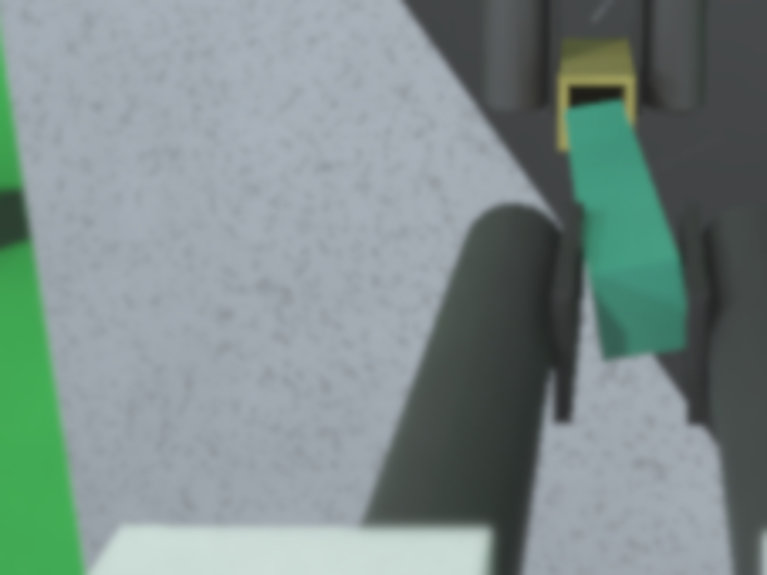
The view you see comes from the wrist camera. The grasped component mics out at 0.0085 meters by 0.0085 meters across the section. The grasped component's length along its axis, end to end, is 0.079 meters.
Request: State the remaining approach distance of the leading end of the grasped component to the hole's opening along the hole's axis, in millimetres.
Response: Hard to tell when looking along the axis: roughly 3 to 28 mm. A look from the side would settle it.
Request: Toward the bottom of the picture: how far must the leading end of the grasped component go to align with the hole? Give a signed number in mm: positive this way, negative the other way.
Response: 1.4
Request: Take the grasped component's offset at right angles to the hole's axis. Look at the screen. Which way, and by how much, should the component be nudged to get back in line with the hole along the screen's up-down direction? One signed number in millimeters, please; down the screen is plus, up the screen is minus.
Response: +1.4 mm
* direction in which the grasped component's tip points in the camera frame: [-0.08, -0.13, 0.99]
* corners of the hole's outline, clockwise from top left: (567, 85), (626, 85), (626, 143), (567, 142)
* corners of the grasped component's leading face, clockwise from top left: (563, 110), (621, 100), (630, 157), (572, 167)
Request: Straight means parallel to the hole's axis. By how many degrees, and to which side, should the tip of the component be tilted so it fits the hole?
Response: 2° to the right
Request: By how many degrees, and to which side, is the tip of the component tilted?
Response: 2° to the left
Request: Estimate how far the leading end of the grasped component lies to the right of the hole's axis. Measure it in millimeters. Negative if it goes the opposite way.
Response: -0.2
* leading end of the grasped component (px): (597, 133)
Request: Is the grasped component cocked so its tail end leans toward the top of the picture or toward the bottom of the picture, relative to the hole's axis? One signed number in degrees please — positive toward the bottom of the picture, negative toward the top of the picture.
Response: -1
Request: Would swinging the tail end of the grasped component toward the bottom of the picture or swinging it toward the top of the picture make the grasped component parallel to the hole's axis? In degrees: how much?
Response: 1 degree down
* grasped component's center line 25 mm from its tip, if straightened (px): (599, 178)
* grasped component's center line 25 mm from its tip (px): (607, 174)
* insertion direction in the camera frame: [-0.04, -0.15, 0.99]
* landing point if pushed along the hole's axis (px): (595, 105)
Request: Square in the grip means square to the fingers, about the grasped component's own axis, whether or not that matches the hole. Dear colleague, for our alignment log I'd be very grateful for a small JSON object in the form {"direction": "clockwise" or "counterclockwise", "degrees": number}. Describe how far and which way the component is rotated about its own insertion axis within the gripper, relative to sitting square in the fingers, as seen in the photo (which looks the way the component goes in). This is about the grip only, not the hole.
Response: {"direction": "counterclockwise", "degrees": 9}
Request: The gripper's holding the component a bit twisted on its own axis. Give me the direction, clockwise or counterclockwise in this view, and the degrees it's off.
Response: Counterclockwise, 9°
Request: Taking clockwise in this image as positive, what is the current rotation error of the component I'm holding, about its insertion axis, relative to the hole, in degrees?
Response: -9°
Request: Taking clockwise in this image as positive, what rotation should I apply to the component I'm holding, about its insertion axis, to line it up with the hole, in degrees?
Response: +9°
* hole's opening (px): (597, 114)
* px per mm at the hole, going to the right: 6.4
